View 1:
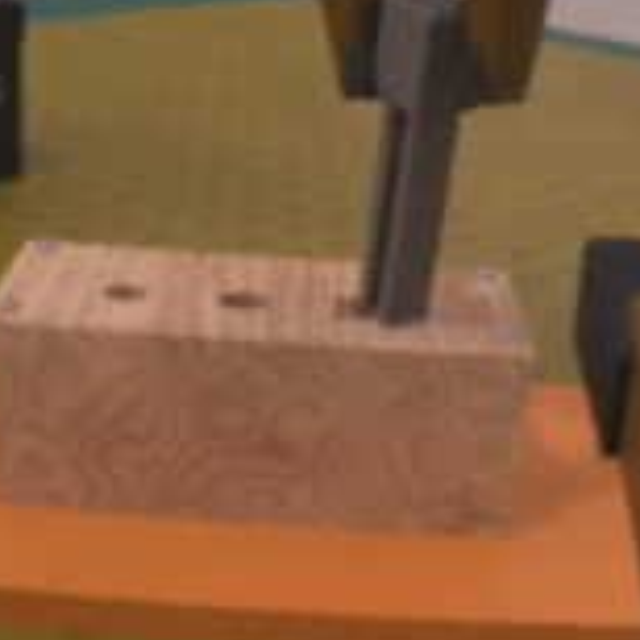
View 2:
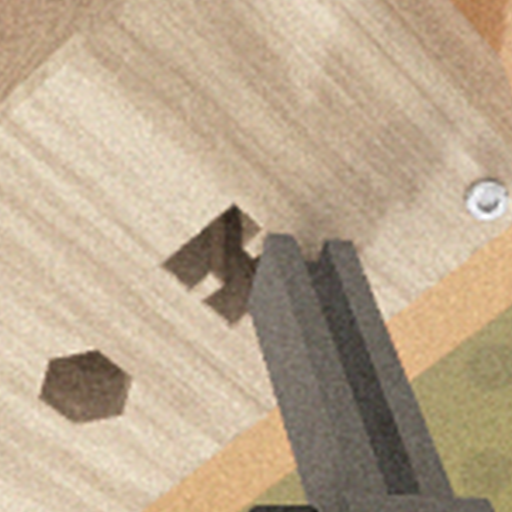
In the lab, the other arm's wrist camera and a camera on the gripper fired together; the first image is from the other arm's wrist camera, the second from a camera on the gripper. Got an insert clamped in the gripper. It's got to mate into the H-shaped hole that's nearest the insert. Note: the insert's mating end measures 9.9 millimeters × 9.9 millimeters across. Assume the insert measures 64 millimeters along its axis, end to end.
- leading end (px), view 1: [391, 313]
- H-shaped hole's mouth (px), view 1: [363, 308]
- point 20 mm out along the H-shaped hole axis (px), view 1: [370, 211]
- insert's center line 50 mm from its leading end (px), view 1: [428, 72]
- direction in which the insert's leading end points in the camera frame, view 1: [-0.10, 0.91, 0.40]
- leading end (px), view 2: [298, 271]
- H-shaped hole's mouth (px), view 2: [233, 267]
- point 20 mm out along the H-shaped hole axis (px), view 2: [236, 366]
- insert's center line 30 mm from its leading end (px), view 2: [359, 444]
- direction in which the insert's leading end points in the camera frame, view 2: [-0.27, -0.64, 0.72]
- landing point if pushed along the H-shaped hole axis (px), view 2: [298, 266]
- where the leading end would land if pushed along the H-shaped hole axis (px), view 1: [391, 318]
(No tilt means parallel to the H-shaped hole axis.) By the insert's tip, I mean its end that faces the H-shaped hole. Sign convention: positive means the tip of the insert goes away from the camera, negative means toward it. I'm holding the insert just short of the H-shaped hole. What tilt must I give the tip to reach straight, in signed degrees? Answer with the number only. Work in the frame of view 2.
5
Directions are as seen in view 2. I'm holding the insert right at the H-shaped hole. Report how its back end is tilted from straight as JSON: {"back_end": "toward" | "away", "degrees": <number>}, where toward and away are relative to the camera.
{"back_end": "away", "degrees": 5}
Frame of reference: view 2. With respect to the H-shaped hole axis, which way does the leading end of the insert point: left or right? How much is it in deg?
left, 8 deg
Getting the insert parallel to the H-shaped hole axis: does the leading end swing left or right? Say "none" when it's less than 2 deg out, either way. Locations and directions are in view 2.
right
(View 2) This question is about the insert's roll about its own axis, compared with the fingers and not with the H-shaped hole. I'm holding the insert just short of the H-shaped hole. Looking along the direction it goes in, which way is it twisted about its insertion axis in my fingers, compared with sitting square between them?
Clockwise
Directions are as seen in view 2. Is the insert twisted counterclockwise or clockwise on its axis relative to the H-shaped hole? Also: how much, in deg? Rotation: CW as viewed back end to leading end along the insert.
counterclockwise, 34 deg
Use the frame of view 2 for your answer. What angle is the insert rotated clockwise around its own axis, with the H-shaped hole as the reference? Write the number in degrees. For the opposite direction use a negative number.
-34
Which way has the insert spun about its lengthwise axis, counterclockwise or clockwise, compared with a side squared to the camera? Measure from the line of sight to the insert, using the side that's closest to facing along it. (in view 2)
clockwise
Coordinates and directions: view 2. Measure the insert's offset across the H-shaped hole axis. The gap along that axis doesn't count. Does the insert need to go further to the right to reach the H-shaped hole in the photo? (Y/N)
N
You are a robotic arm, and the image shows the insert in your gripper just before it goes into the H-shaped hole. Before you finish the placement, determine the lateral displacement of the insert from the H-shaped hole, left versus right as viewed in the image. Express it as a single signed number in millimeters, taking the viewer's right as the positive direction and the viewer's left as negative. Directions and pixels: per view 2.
+7.2 mm
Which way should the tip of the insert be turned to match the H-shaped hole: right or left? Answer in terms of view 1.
Right
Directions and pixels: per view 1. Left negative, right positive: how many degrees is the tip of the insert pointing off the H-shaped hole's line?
-4°
